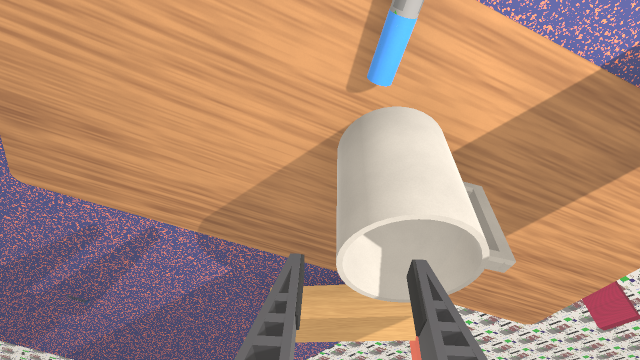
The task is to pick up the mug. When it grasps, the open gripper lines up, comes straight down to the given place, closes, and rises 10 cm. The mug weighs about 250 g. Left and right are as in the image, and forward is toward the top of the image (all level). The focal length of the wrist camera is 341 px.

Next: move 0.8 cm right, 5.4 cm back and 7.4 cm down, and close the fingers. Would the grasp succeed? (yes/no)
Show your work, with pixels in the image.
Open fingertips: (329, 213) and (389, 215)
Their height above the table: 6.7 cm
Way in: clear.
The fingers overlap it by 3.4 cm from their tips.
Width at the pads: 0.3 cm
Once gripped, the pads press on it head-on.
Weight: about 250 g
Center of mass: (405, 194), 4.5 cm horizontally from the middle of where it's gripped
The pads can hold that.
Answer: yes
